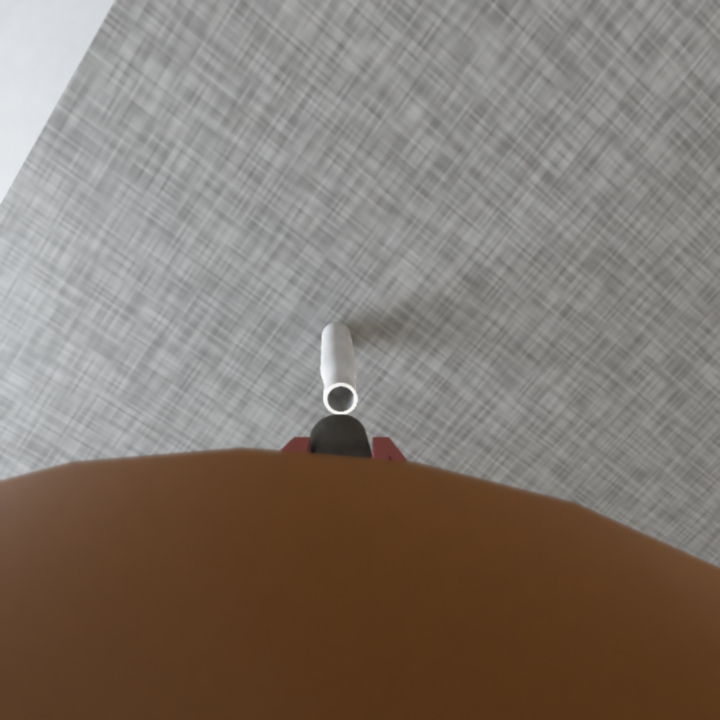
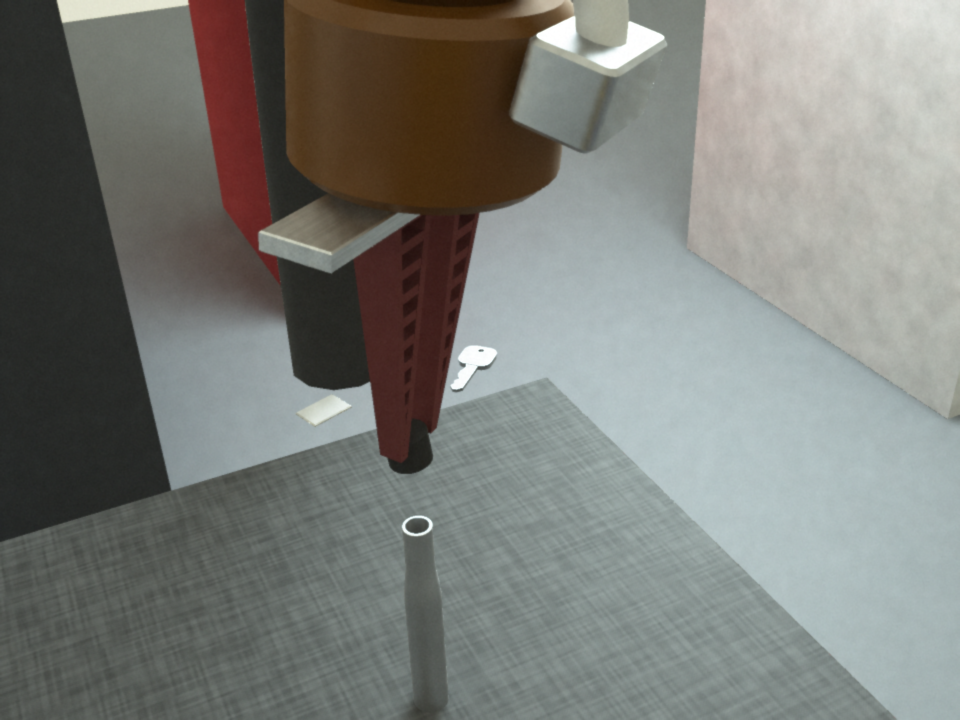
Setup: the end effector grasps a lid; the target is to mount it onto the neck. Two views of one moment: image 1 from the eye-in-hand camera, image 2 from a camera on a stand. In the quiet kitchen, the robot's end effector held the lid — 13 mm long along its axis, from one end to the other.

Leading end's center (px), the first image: [338, 438]
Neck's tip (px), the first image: [340, 399]
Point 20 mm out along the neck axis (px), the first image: [342, 422]
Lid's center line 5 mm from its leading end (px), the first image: [339, 448]
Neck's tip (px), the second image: [417, 525]
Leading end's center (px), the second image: [411, 460]
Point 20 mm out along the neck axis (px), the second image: [413, 482]
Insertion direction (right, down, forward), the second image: [0.03, 0.85, 0.53]
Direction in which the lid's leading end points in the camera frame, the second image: [0.15, 0.83, 0.54]
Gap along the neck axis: 28.6 mm
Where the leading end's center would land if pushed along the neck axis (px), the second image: [416, 522]
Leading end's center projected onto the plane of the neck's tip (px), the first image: [336, 402]
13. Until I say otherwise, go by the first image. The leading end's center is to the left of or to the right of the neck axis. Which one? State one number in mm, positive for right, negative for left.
-1.5
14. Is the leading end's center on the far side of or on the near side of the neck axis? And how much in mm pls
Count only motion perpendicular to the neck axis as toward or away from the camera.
1.2 mm to the far side
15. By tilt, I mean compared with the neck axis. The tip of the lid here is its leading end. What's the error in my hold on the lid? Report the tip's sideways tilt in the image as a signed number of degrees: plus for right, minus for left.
-3.5°
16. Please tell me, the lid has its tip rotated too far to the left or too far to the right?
Too far to the left.
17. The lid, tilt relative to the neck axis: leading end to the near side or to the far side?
Near side
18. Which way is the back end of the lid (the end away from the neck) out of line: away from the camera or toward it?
Away from the camera
